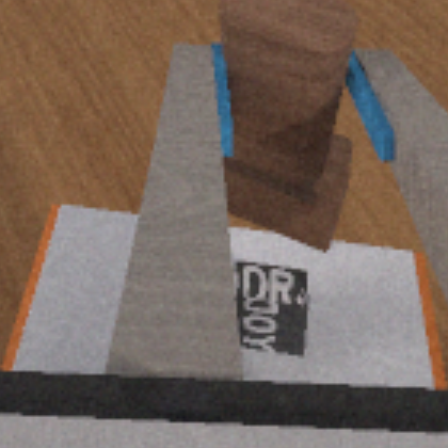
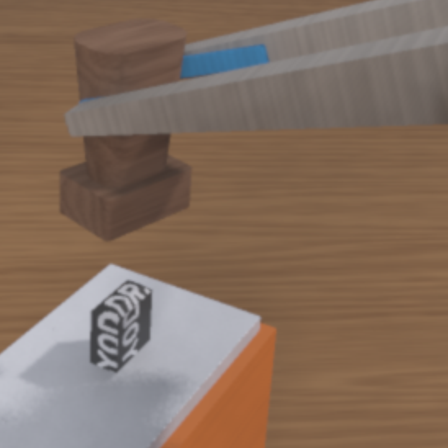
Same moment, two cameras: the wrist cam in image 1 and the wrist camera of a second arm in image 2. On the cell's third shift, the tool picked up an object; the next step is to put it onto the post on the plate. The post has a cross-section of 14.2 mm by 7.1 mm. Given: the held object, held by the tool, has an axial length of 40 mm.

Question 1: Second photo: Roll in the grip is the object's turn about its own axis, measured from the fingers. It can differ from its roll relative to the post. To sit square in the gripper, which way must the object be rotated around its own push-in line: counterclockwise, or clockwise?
It must be rotated counterclockwise, by 23.5 degrees.
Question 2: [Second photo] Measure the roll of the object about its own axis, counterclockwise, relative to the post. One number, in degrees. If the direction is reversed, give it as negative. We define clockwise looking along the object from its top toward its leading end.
-17.2
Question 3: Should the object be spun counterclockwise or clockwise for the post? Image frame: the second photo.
Counterclockwise
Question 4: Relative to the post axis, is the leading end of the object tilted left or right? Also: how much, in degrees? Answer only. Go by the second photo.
0.0°
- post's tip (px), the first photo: (271, 275)
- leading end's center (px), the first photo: (276, 191)
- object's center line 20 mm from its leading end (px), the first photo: (281, 104)
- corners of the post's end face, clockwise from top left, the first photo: (243, 263), (298, 270), (299, 288), (243, 280)
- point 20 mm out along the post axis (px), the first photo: (276, 196)
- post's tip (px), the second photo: (122, 293)
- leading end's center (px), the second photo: (125, 209)
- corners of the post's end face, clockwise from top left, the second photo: (102, 302), (128, 279), (142, 284), (115, 307)
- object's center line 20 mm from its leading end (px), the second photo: (128, 125)
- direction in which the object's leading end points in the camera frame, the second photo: [-0.08, 0.93, 0.36]
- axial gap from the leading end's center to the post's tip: 21 mm
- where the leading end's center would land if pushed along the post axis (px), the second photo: (122, 293)
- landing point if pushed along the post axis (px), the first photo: (271, 275)
